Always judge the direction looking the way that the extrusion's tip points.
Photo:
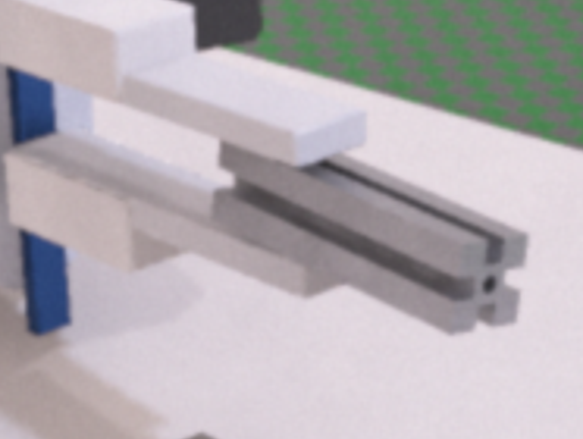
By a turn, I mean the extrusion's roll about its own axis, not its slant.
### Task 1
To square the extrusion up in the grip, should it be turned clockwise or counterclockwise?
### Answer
clockwise
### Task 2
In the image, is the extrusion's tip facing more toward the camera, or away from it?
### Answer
toward
